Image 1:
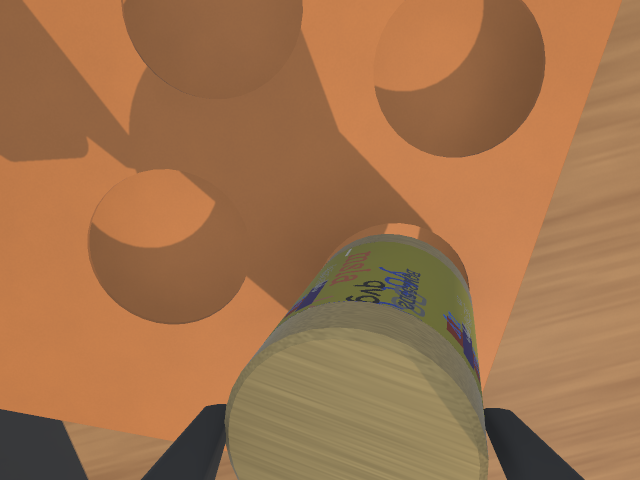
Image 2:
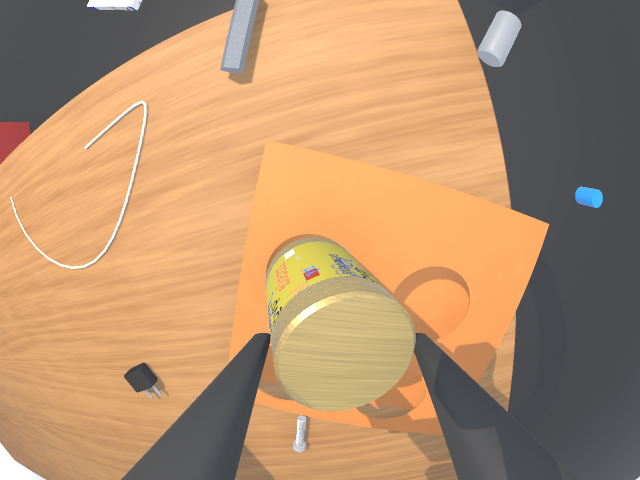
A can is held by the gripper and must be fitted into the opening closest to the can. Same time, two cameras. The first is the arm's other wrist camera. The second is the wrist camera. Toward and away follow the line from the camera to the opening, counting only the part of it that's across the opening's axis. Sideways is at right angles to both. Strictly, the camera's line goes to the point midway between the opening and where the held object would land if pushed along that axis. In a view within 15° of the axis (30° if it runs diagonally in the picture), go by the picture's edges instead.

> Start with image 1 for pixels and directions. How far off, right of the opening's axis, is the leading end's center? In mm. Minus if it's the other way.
-2.6
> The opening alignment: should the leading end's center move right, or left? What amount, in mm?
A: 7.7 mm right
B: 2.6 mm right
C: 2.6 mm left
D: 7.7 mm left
B
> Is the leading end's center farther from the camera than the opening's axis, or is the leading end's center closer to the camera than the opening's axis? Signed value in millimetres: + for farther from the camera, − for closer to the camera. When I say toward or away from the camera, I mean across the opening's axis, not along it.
0.1
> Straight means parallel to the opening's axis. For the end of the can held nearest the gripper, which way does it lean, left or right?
left
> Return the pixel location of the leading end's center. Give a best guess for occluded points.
[390, 309]
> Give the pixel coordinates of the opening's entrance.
[392, 298]
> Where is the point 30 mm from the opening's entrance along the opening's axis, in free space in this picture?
[405, 327]
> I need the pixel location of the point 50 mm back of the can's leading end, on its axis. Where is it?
[373, 367]
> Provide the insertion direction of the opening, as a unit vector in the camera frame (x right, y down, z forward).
[-0.03, -0.25, 0.97]
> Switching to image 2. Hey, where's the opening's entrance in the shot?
[310, 278]
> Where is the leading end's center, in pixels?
[312, 281]
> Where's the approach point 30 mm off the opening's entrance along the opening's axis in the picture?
[305, 295]
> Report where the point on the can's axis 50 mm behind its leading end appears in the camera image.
[327, 314]
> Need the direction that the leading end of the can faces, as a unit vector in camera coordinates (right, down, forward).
[-0.20, -0.24, 0.95]
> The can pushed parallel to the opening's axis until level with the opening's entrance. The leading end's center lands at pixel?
[313, 276]
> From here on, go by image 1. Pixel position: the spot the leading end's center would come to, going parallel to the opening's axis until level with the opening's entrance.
[387, 301]
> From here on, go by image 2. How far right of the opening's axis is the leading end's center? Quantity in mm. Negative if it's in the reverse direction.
1.9
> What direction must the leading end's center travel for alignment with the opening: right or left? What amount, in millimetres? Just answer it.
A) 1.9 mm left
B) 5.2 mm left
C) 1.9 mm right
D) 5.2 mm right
A
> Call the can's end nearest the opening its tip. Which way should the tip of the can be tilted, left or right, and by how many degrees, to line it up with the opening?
Right, 14.9 degrees
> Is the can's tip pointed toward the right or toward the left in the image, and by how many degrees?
Toward the left, 14.9°
